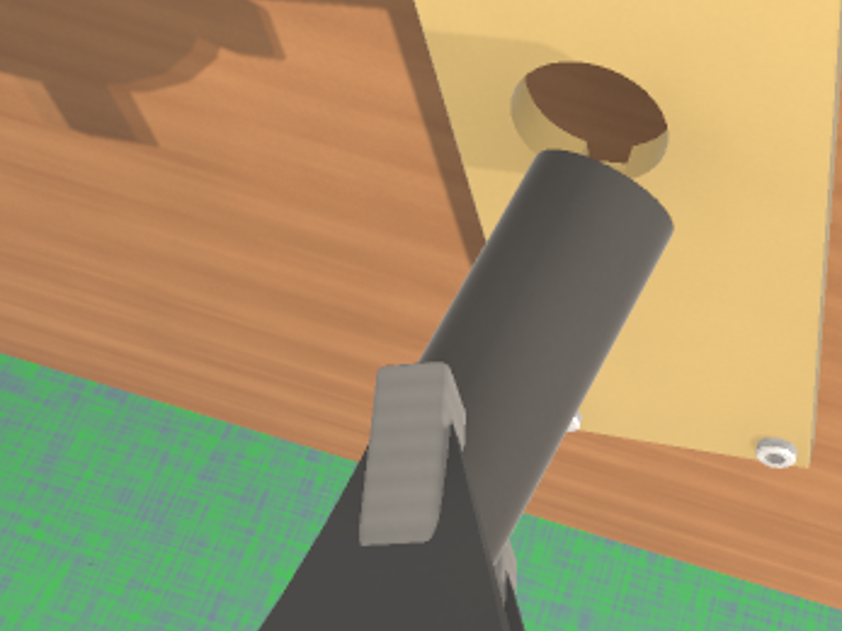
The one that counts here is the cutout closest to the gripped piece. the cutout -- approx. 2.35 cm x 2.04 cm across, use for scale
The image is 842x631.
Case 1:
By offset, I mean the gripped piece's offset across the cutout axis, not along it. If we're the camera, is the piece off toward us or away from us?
toward us
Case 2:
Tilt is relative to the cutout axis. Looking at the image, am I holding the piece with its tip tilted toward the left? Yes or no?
No
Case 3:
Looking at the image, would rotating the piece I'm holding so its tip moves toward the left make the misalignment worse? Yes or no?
No
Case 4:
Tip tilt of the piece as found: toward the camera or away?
As found, the tip is tilted 18° toward the camera.
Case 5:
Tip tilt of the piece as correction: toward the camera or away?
As correction, the tip should be tilted 18° away from the camera.
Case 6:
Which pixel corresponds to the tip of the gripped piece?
(603, 197)
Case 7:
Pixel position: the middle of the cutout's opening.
(588, 125)
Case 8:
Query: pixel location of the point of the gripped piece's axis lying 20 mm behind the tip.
(524, 339)
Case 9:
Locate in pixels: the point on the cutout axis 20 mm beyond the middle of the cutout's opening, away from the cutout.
(544, 247)
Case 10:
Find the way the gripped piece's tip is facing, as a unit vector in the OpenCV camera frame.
[0.47, -0.86, 0.18]
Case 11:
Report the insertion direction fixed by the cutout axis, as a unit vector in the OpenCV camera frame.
[0.27, -0.83, 0.48]
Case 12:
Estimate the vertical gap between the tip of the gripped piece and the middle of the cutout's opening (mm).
11.1 mm
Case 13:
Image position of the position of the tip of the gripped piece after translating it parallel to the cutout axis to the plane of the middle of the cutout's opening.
(625, 130)
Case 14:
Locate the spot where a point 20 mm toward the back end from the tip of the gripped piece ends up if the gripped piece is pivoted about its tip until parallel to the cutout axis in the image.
(558, 331)
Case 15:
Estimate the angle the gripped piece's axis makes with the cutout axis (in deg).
21°
